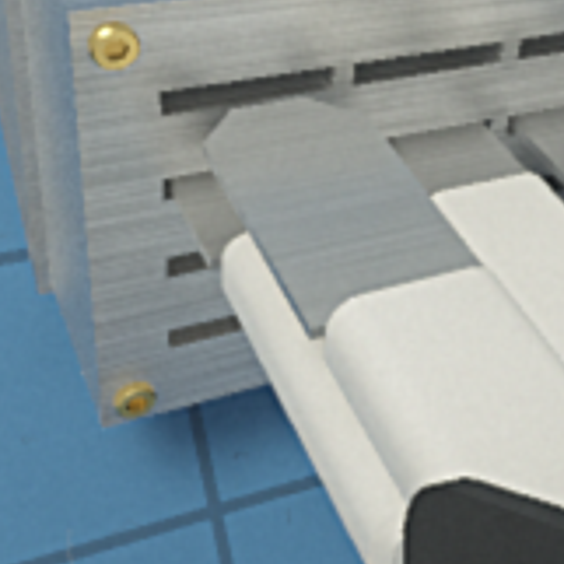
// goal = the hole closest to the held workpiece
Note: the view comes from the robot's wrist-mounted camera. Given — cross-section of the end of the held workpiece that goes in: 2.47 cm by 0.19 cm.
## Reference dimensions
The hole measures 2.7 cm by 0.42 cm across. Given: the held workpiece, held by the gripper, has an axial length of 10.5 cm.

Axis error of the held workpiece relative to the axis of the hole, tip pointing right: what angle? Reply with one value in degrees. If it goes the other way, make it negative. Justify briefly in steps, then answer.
Tip at (268, 106)
50 mm back along its center line: (410, 316)
If it were straight, that would be at (410, 316)
The difference has a component of 0.3 px right
At about 8.39 px/mm, that's 0.3 / 8.39 = 0.0 mm
Its tail end leans asin(0.0 / 50) = 0° that way
Answer: 0
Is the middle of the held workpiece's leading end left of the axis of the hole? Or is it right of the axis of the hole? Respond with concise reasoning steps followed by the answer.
Tip at (268, 106), hole at (250, 90)
Gap along the axis ≈ 4.4 mm
Pushed straight in, it lands at (258, 91)
Its miss has a component of 6.7 px right
Scale that way ≈ 6.67 px/mm
Offset = 6.7 / 6.67 = 1.0 mm
Answer: right
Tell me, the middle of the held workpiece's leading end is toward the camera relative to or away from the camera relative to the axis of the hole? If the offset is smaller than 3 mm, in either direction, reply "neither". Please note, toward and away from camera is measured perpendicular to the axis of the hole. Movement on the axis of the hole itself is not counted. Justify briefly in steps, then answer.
Tip at (268, 106), hole at (250, 90)
Gap along the axis ≈ 4.4 mm
Pushed straight in, it lands at (258, 91)
Its miss has a component of 5.4 px away from the camera
Scale that way ≈ 5.39 px/mm
Offset = 5.4 / 5.39 = 1.0 mm
Answer: neither
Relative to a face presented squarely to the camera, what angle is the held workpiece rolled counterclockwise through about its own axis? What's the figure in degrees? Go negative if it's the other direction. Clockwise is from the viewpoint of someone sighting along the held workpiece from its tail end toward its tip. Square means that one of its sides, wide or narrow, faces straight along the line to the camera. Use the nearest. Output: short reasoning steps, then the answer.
Across its tip, its midline runs from (231, 112) to (304, 100)
Square to the camera, that would run from (236, 127) to (300, 85)
So it's rolled about 29° clockwise
Answer: -29
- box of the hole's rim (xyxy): [159, 66, 334, 116]
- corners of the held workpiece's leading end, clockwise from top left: (231, 109), (304, 97), (304, 103), (231, 114)
